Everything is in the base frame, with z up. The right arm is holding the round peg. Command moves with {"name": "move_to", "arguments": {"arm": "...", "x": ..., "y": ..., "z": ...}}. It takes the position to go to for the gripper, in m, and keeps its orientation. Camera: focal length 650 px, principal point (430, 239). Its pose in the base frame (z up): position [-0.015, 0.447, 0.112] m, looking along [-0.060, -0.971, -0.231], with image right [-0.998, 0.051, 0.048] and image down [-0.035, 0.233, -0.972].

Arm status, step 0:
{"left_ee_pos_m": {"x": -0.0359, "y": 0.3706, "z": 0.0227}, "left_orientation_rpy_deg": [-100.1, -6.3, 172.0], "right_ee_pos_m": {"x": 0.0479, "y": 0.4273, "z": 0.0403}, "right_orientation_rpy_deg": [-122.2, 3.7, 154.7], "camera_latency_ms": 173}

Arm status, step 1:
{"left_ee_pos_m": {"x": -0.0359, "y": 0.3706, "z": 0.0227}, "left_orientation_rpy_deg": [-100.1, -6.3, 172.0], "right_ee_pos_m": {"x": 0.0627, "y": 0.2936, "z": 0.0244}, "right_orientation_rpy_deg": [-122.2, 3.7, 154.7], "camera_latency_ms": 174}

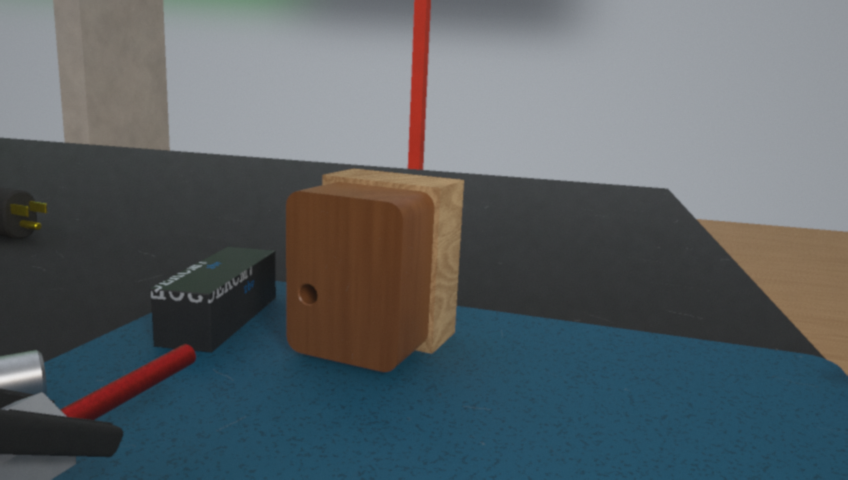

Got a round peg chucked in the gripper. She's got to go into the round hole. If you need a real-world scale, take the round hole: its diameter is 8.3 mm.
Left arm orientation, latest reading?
[-100.1, -6.3, 172.0]

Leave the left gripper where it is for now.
{"name": "move_to", "arguments": {"arm": "left", "x": -0.0359, "y": 0.3706, "z": 0.0227}}

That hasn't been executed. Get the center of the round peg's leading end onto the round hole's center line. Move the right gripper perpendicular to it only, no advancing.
{"name": "move_to", "arguments": {"arm": "right", "x": 0.0630, "y": 0.2935, "z": 0.0244}}

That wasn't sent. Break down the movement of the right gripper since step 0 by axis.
{"x": 0.0148, "y": -0.1337, "z": -0.0159}
